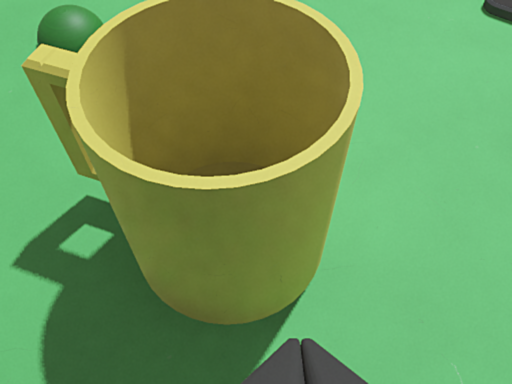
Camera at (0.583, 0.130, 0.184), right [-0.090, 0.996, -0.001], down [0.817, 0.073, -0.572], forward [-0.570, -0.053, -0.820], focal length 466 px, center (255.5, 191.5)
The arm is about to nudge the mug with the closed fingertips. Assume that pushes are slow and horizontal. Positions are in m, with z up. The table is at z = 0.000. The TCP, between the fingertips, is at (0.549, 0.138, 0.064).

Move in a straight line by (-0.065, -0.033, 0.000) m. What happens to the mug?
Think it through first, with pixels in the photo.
The push goes from (299, 355) to (208, 149).
In the photo, it goes mostly up.
The center of mass is at (211, 177). Projected to the push's height, it's at (206, 135).
The push's line passes through the center of mass.
Pushing up, through the center of mass, slides it with almost no turn.
Answer: It slides along with almost no turn.

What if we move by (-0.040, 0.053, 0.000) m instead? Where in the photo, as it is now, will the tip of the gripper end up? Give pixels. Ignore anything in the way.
(483, 234)
